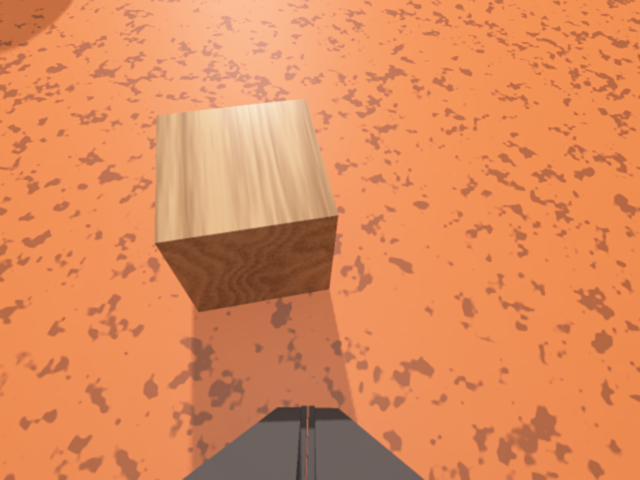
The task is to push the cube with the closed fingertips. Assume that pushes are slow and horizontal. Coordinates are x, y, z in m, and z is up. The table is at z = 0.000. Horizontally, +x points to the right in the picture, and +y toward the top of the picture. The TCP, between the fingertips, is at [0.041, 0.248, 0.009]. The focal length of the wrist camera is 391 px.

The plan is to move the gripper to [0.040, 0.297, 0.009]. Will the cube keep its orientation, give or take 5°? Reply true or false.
false

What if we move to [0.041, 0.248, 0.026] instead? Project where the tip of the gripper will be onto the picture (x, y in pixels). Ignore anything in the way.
[307, 421]

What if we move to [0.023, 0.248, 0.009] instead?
[223, 431]

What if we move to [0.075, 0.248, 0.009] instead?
[467, 432]

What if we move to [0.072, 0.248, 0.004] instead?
[443, 434]
